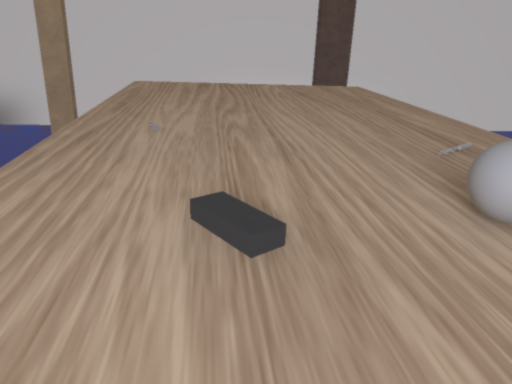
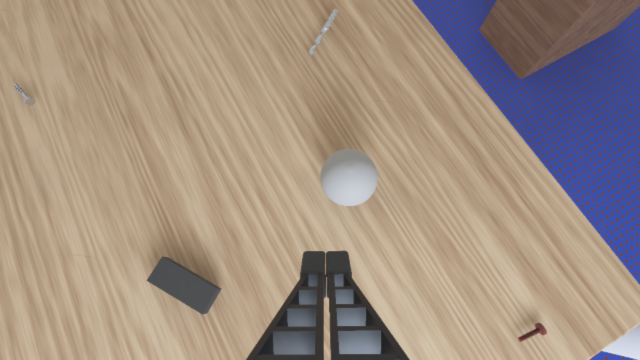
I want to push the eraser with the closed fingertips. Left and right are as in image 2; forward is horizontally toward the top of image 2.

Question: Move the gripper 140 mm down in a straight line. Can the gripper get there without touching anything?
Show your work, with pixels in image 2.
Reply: Path of the gripper's tip: [325, 263] to [325, 273]
Height above the table: 165 mm to 25 mm
Nothing is in the way.
Answer: Yes
